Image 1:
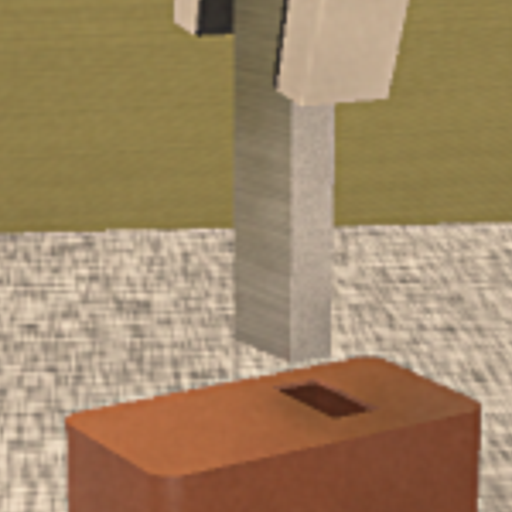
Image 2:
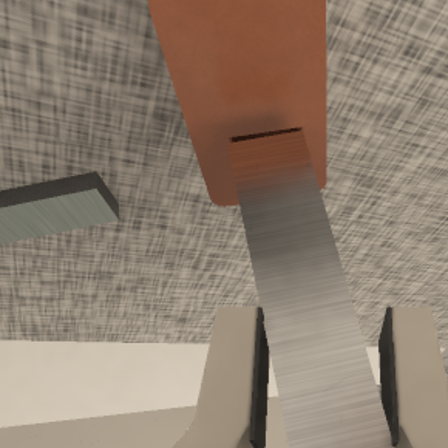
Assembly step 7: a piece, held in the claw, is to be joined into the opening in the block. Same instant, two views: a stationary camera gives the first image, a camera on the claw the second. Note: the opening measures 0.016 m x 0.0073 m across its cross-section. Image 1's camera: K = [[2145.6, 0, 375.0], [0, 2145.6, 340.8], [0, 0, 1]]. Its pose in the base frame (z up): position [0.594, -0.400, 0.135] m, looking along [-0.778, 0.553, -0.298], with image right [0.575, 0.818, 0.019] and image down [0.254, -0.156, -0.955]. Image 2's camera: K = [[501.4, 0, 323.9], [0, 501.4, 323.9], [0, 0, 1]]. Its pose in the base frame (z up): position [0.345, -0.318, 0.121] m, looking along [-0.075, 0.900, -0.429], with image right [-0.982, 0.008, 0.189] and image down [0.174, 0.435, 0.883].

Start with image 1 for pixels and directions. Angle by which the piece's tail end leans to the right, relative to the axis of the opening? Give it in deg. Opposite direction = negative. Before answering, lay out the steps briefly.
Tip at (281, 348)
30 mm back along its center line: (283, 144)
If it were straight, that would be at (282, 146)
The difference has a component of 0.4 px to the right
At about 7.05 px/mm, that's 0.4 / 7.05 = 0.1 mm
Its tail end leans asin(0.1 / 30) = 0° that way
Final answer: 0

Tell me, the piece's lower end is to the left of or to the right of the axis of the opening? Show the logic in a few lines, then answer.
Tip at (281, 348), opening at (324, 397)
Gap along the axis ≈ 9.4 mm
Pushed straight in, it lands at (280, 408)
Its miss has a component of 43.8 px to the left
Scale that way ≈ 6.75 px/mm
Offset = 43.8 / 6.75 = 6.5 mm
Final answer: Left

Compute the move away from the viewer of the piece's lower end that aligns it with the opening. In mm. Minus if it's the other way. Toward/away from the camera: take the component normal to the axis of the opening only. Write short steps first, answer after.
Image 1: tip at (281, 348), opening at (324, 397)
Image 2: tip at (266, 149), opening at (268, 145)
Let g be the gap along the axis, d the offset away from image 1's camera, and s the offset to the right in image 1
s ≈ -6.5 mm
In image 1 it looks 7.2 mm out along the axis: 0.95 g + 0.32 d = 7.2
In image 2 it looks -0.4 mm across the axis (right is positive): 0.81 d - 0.58 s = -0.4
Solving: g = 9.3 mm, d = -5.1 mm
Final answer: 5.1

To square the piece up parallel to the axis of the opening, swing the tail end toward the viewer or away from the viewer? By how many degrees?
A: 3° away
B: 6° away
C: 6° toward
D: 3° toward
D
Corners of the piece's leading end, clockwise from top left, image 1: (232, 339), (273, 333), (331, 356), (290, 363)
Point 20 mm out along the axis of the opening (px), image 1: (326, 268)
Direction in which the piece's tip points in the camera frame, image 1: [-0.02, 0.97, 0.25]
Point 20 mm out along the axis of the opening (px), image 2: (281, 213)
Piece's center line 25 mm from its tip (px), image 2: (291, 247)
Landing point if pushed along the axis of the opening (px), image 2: (260, 117)

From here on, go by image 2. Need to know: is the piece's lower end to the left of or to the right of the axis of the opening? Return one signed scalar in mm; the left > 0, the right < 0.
0.4
